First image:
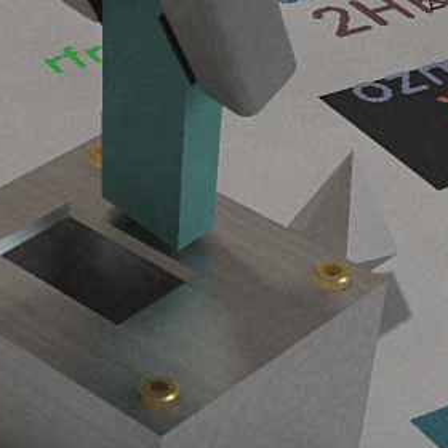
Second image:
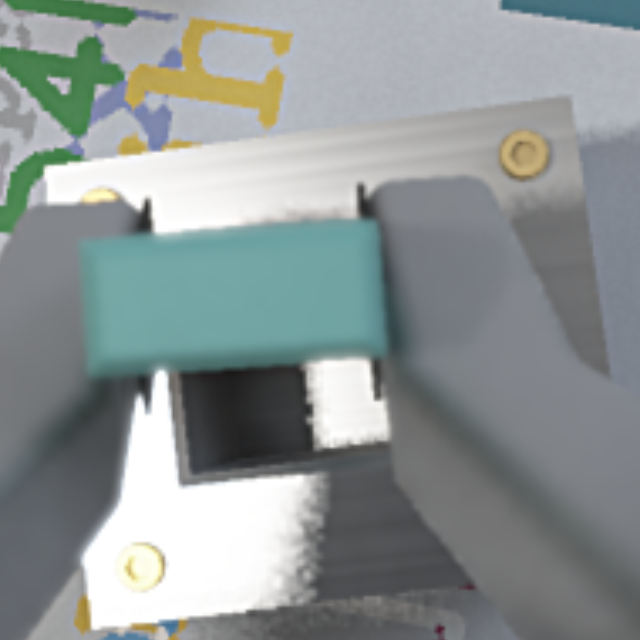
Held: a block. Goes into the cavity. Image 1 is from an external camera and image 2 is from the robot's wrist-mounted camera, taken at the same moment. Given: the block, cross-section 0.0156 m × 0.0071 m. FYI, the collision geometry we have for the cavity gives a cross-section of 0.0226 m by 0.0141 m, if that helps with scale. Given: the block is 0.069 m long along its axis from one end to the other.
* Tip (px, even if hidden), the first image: (156, 216)
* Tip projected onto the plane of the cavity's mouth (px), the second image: (274, 259)
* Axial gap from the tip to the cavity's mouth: 1 mm
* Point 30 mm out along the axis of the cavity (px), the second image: (246, 393)
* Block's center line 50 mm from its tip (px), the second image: (249, 282)
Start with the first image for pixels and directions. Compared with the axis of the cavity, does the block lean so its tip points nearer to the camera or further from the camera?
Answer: Further
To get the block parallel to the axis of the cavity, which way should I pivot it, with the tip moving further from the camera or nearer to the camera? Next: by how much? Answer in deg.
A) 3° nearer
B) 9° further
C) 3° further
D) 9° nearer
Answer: D
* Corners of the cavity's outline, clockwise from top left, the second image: (172, 335), (394, 307), (412, 449), (187, 476)
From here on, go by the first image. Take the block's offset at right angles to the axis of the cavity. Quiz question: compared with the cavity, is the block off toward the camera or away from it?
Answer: Away from it
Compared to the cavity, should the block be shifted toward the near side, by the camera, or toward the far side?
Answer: Toward the near side, 10 mm.
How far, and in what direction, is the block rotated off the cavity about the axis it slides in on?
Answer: 3 degrees clockwise
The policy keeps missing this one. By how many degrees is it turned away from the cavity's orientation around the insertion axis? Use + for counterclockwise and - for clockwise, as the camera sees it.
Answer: -3°
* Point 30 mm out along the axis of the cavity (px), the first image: (99, 69)
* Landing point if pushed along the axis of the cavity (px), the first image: (156, 223)
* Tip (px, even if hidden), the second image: (273, 258)
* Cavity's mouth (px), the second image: (291, 391)
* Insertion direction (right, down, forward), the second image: [0.08, 0.09, 0.99]
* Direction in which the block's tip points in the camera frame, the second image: [-0.02, -0.03, 1.00]
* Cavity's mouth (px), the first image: (92, 261)
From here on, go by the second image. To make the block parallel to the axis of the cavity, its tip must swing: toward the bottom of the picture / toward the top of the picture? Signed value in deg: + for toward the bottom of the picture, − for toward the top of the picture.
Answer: +7
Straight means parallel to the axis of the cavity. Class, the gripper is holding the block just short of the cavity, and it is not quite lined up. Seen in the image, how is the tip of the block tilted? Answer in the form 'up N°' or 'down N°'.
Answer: up 7°
